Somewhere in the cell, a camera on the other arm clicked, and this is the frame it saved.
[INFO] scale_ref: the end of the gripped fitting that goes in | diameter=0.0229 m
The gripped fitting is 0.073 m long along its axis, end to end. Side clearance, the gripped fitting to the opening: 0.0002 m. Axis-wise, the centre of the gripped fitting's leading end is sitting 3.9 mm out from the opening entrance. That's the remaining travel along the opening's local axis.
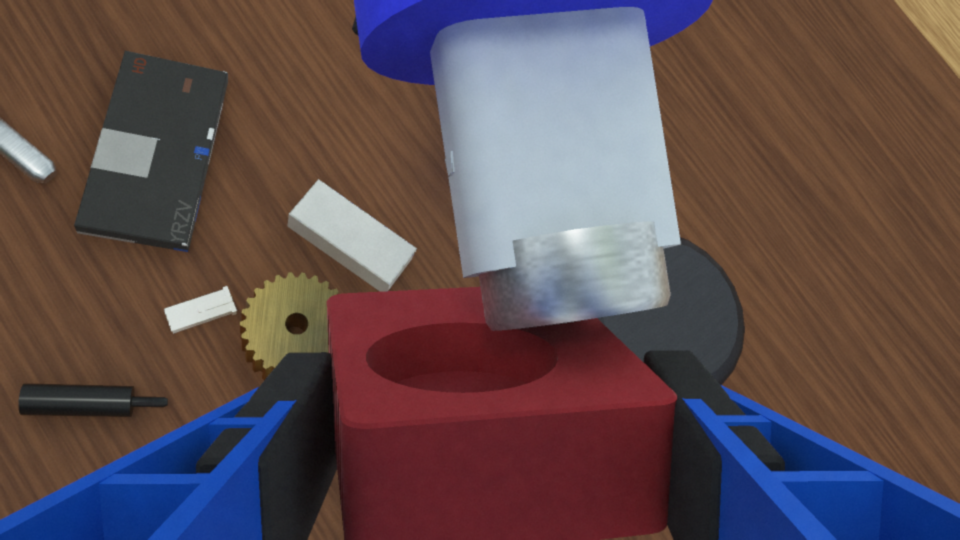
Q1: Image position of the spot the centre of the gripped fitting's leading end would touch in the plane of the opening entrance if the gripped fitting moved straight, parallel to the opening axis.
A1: (577, 347)

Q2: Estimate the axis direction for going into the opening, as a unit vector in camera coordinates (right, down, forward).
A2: [-0.01, 0.96, 0.27]

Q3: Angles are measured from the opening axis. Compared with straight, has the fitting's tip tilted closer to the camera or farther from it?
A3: Closer to the camera.

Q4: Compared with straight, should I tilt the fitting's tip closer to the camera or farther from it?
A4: Farther from the camera.

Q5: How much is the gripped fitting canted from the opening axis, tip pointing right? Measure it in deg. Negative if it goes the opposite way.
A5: 10

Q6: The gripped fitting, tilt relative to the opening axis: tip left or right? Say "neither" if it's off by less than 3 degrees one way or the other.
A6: Right

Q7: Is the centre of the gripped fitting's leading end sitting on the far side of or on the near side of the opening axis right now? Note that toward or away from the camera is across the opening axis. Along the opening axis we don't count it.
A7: Far side

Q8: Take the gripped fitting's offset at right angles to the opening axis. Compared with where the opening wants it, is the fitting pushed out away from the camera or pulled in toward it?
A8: Pushed out

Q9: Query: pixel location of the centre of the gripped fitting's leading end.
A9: (578, 317)

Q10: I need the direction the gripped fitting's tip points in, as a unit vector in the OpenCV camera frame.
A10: [0.15, 0.99, -0.04]

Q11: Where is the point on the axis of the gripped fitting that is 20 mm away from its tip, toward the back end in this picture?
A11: (554, 158)

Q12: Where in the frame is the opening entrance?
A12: (462, 353)

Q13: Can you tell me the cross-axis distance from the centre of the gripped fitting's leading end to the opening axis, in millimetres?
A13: 15
